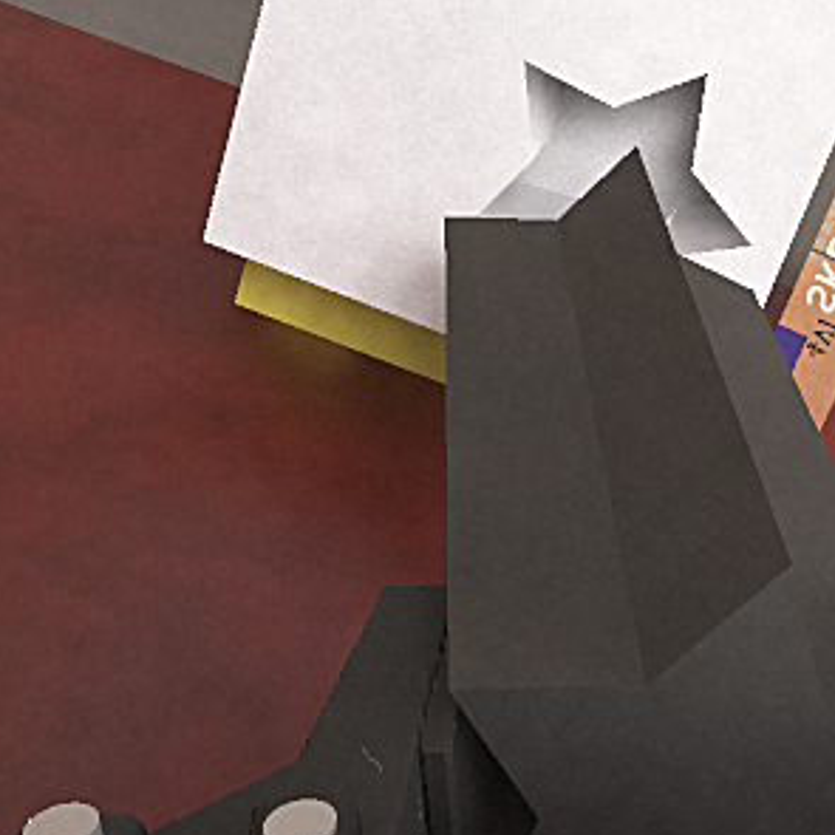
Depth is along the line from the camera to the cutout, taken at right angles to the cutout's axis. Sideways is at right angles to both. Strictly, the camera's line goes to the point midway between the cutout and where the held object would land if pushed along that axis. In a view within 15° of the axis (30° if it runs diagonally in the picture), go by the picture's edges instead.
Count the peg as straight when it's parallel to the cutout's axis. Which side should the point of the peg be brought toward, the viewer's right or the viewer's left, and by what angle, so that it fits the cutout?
The viewer's right, 13.9°
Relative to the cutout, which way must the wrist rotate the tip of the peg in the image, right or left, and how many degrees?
Right, 13.9 degrees
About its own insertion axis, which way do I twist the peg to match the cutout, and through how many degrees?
Clockwise, through 21.4 degrees.
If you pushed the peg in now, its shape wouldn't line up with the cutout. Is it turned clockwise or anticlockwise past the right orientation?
It's turned anticlockwise past it.
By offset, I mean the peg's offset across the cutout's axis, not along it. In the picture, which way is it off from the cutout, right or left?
right
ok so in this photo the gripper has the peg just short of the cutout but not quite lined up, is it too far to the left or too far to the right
too far to the right
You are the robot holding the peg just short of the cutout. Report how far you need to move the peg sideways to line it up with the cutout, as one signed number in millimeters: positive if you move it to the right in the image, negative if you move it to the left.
-4 mm
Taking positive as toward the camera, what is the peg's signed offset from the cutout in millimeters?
-5 mm
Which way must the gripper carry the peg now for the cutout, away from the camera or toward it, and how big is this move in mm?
Toward the camera, 5 mm.
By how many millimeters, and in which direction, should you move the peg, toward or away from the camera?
5 mm toward the camera
